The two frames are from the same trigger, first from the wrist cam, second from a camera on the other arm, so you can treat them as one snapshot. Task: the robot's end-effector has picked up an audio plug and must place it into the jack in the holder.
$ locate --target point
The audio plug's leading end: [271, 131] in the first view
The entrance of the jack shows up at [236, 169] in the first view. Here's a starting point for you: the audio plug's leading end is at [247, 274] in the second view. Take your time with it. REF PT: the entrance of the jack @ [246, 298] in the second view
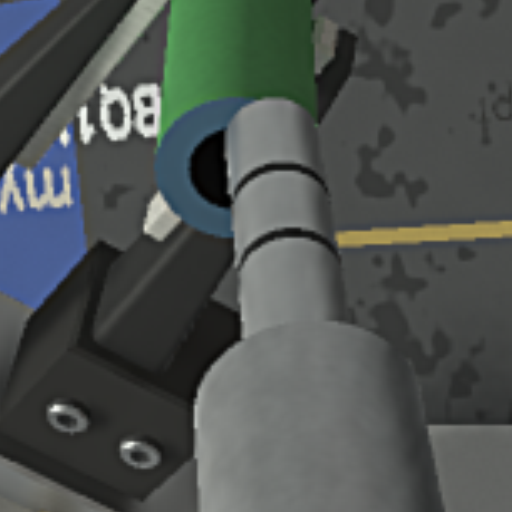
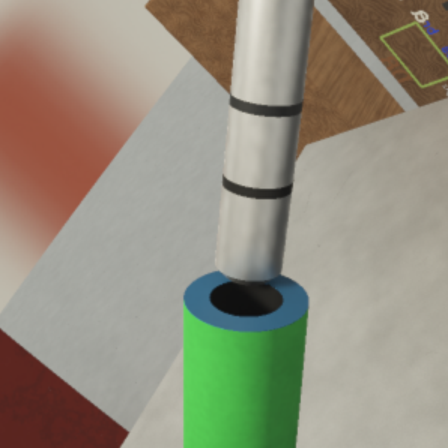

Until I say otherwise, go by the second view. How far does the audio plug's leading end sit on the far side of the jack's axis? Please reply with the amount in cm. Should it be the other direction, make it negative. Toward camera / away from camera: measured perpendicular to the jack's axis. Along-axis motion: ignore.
0.4

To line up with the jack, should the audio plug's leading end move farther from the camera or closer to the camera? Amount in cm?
0.4 cm closer

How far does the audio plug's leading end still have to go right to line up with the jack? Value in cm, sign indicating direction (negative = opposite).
0.0

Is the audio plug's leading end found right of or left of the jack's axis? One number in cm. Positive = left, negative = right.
0.0

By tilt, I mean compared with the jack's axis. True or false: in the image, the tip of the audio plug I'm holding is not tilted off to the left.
False

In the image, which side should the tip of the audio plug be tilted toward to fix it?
Right
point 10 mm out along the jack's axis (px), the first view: [234, 250]
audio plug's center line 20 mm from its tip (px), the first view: [294, 304]
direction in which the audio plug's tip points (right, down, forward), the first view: [-0.06, -0.50, 0.86]
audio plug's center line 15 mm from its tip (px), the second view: [264, 122]
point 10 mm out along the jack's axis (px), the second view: [250, 197]
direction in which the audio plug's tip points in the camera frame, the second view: [-0.08, 0.91, 0.41]
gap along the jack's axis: 0.0 cm
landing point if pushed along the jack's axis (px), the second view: [247, 277]
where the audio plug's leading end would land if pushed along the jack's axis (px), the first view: [271, 129]
